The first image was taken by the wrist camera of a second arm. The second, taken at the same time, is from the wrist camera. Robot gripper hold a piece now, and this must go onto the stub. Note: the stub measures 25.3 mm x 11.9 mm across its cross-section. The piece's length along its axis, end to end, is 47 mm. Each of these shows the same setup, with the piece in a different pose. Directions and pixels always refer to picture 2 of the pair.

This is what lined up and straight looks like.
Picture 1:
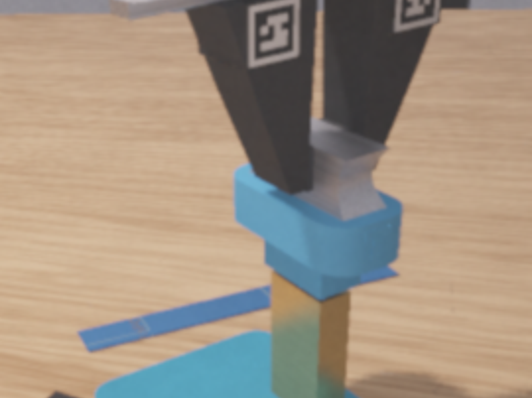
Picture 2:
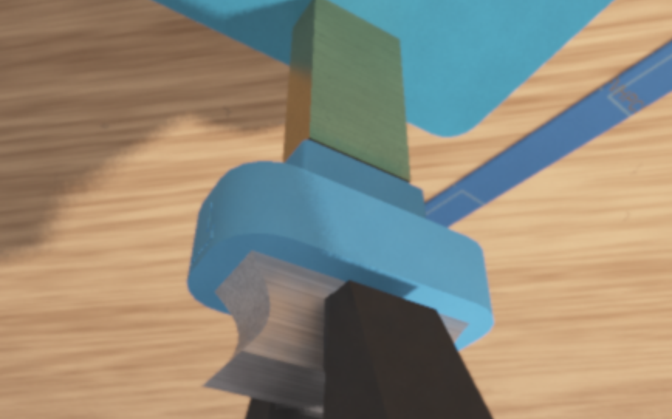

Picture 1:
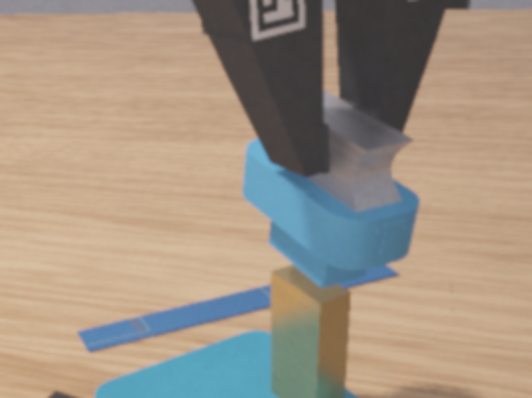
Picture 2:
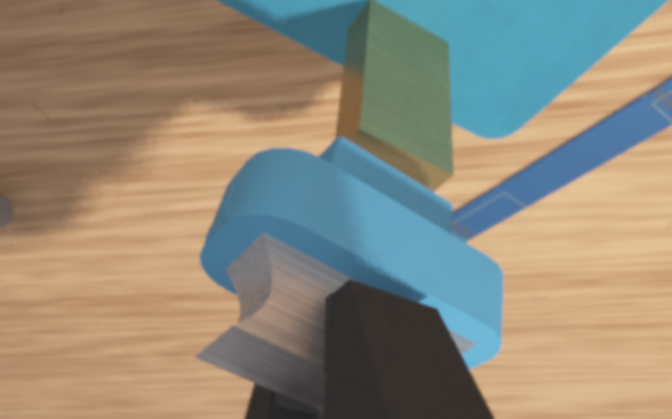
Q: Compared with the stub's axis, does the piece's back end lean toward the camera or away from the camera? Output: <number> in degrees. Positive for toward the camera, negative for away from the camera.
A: 1
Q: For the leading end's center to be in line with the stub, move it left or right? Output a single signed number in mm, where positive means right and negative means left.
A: 3.3
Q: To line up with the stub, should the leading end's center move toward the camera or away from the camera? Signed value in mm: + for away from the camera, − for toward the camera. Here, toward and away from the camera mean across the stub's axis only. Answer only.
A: 5.4
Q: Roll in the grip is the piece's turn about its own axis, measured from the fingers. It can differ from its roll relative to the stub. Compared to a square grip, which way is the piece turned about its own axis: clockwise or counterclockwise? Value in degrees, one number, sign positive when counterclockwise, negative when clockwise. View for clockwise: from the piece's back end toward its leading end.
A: -1
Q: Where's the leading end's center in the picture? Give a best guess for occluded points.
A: (377, 189)
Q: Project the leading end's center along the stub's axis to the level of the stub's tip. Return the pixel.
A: (379, 150)
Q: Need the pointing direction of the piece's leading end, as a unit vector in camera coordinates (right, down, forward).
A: [0.18, -0.77, 0.61]
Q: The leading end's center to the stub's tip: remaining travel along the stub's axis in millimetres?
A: 11.4 mm

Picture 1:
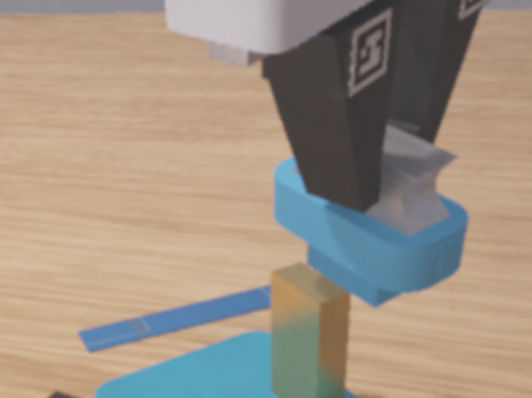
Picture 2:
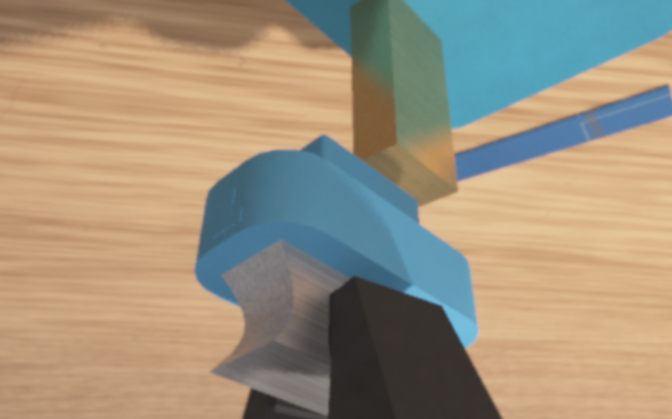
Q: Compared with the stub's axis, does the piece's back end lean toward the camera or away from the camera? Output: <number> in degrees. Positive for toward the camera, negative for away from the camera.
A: 8
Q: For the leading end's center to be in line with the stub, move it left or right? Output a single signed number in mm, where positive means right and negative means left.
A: 13.5
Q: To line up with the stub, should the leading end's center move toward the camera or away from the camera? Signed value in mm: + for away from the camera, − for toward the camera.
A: 10.6
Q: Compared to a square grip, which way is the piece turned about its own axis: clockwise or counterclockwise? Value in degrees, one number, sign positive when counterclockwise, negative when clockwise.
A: -14
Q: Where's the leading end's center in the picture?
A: (346, 186)
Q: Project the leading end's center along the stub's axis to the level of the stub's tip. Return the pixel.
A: (346, 155)
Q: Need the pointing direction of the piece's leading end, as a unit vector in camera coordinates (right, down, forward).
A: [0.00, -0.81, 0.59]
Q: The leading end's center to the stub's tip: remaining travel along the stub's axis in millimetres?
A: 8.0 mm

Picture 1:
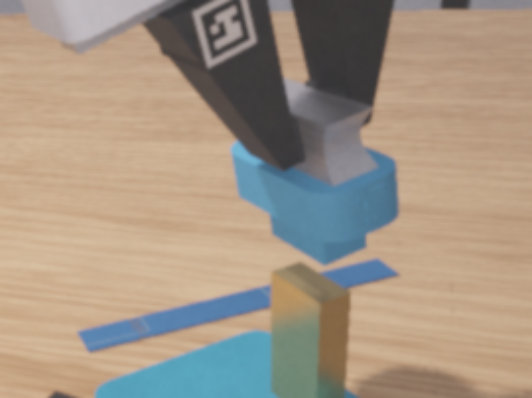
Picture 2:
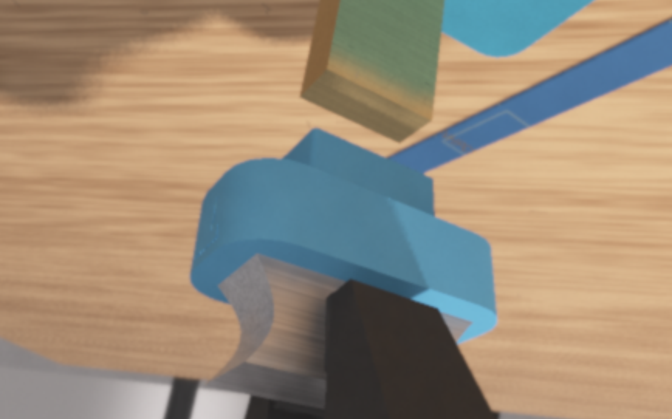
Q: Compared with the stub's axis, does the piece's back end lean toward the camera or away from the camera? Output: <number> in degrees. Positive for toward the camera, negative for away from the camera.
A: 6
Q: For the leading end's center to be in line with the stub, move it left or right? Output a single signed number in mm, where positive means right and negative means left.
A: 0.2
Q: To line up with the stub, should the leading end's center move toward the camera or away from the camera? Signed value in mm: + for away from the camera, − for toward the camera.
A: -4.4
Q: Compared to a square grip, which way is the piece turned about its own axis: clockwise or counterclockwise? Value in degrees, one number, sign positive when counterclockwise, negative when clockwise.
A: -1
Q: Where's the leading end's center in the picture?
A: (355, 171)
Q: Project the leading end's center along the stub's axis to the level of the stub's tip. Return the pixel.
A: (363, 120)
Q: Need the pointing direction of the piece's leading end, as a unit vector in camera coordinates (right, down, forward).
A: [0.03, -0.87, 0.50]
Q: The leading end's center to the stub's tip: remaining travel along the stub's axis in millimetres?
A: 12.7 mm

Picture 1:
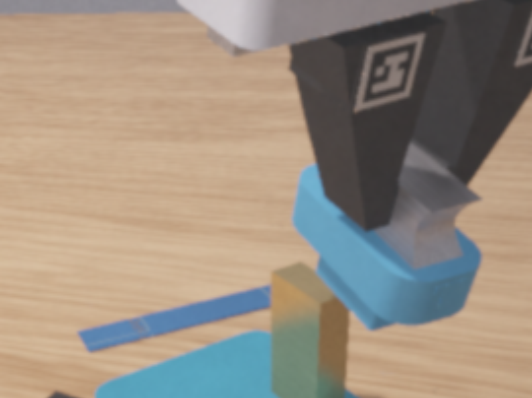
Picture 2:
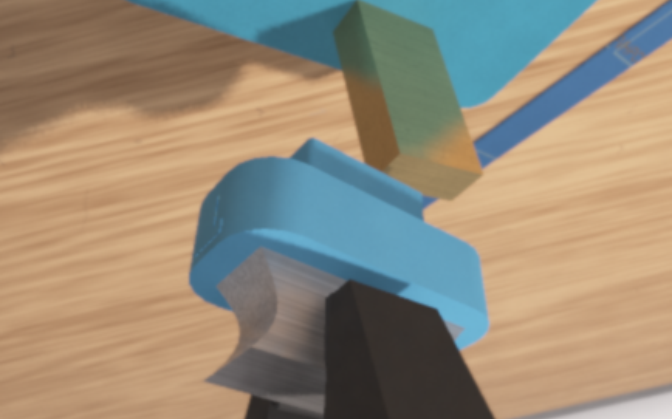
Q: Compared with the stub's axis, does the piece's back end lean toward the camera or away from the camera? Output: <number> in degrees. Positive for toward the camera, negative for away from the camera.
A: 9
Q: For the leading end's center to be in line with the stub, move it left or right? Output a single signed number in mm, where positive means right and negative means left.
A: 17.6
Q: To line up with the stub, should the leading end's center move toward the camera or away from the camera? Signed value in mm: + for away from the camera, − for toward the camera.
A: 14.2
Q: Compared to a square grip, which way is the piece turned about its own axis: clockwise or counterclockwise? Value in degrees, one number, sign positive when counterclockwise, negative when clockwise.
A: -5
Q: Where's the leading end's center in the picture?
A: (346, 186)
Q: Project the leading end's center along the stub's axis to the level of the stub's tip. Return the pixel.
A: (342, 166)
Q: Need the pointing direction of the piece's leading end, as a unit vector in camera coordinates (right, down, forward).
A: [0.00, -0.81, 0.59]
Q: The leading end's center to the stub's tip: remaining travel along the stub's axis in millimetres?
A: 5.2 mm
